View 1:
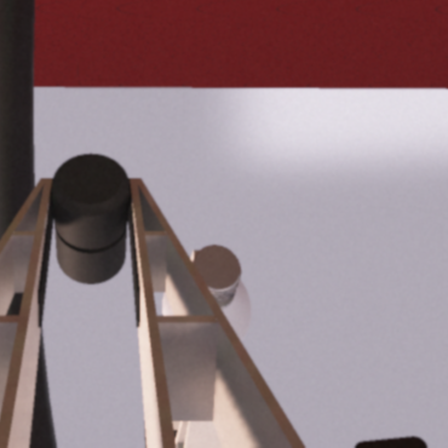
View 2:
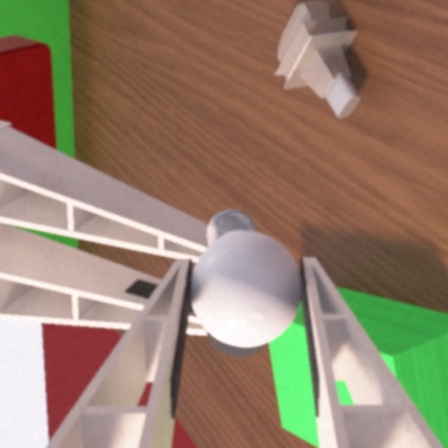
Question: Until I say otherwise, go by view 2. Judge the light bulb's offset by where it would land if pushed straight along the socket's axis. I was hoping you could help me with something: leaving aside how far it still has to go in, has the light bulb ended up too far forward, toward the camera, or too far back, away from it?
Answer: forward

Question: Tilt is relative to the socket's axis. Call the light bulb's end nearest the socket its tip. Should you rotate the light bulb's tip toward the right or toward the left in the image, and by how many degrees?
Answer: Toward the right, 8°

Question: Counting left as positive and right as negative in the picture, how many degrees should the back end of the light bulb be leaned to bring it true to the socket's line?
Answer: 8°

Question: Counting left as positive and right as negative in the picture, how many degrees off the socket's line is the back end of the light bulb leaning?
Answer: -8°

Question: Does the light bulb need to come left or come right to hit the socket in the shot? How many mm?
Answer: Right, 2.8 mm

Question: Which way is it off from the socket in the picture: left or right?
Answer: Left

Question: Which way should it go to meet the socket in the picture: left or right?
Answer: Right
